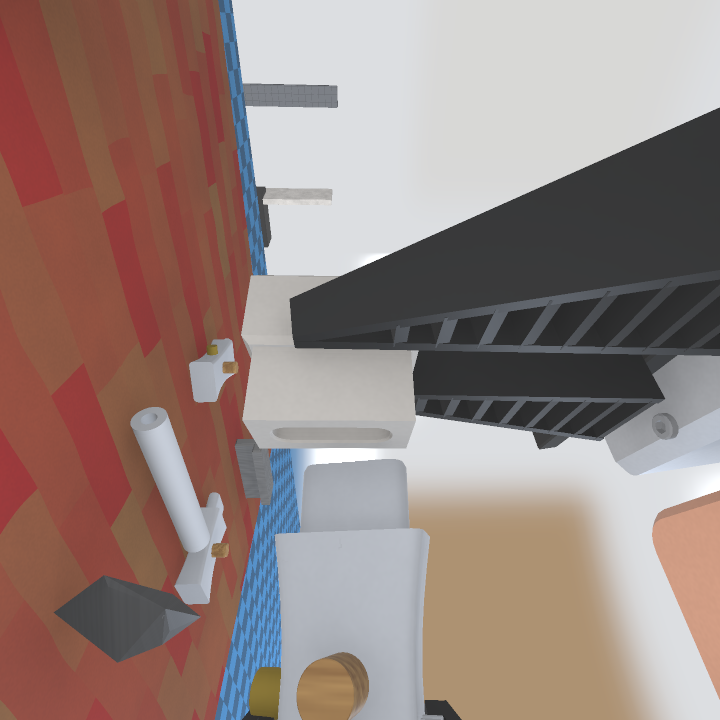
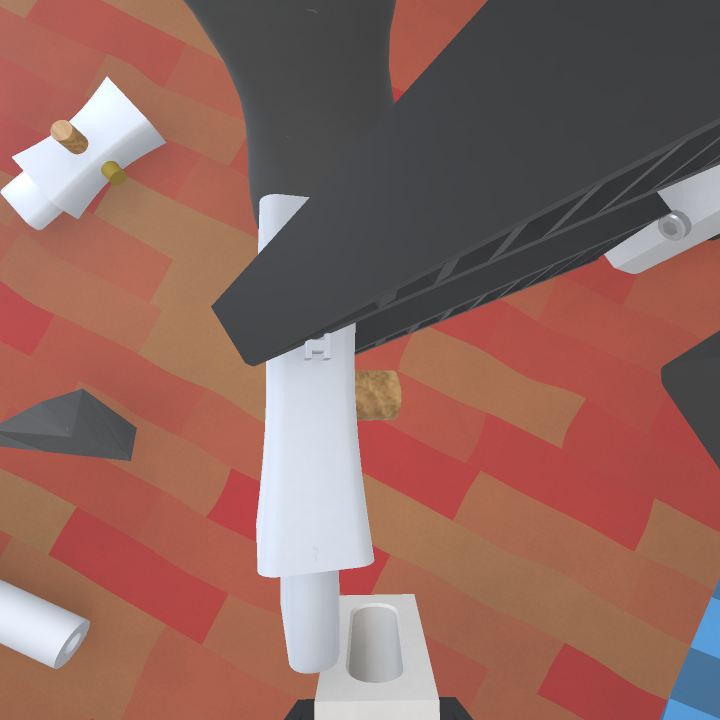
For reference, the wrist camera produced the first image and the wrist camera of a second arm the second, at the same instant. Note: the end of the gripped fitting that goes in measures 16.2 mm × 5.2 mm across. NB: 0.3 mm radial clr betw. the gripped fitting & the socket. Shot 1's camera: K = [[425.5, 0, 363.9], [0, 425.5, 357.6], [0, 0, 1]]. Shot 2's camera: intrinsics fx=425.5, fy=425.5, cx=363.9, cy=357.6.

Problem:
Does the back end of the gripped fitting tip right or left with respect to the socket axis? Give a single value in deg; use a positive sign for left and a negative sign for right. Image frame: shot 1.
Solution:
0

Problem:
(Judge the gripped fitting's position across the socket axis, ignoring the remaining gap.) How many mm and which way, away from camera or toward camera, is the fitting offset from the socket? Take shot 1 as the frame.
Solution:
7.6 mm away from the camera.

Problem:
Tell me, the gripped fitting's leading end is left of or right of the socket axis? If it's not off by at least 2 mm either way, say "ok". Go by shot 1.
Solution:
right

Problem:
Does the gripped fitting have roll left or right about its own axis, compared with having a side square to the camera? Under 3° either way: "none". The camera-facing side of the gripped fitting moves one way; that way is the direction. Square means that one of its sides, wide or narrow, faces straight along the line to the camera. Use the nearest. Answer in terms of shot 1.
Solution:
left

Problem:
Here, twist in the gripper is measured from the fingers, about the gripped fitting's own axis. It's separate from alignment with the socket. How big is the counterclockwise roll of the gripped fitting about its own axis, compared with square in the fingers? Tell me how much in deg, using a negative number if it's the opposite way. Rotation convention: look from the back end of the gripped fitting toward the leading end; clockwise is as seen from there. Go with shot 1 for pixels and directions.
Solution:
15

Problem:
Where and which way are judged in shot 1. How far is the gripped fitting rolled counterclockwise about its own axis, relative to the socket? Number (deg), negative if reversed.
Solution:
15

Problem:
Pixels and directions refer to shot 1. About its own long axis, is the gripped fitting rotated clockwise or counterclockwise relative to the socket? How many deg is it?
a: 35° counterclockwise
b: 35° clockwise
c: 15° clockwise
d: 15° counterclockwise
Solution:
d

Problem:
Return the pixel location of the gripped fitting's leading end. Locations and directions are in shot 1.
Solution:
[354, 465]

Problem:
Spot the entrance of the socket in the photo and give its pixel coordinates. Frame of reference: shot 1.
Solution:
[331, 435]

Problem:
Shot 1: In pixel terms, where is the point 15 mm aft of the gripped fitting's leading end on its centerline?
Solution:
[353, 573]

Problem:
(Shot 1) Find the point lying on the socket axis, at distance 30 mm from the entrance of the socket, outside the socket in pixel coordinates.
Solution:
[322, 702]

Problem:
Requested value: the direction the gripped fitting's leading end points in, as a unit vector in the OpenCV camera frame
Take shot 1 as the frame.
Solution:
[0.00, -0.87, 0.50]

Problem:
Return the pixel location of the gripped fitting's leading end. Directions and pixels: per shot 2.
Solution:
[307, 632]

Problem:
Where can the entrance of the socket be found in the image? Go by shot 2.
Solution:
[375, 636]

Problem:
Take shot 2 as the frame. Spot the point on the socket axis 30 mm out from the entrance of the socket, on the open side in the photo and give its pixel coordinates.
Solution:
[369, 387]

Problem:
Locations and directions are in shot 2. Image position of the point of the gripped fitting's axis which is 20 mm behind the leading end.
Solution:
[306, 452]

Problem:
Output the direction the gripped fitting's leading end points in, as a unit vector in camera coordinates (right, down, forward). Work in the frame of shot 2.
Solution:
[0.02, 0.99, -0.11]

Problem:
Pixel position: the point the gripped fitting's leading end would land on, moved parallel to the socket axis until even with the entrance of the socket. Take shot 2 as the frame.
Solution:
[307, 653]

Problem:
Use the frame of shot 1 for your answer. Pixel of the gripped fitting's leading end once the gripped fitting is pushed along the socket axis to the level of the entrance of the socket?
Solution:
[354, 452]

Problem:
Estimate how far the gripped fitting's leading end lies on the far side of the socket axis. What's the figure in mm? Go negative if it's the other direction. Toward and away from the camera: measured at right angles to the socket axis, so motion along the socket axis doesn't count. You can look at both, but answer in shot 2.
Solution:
-2.8

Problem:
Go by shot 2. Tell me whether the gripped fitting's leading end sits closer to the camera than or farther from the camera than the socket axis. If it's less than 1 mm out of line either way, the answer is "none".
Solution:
closer
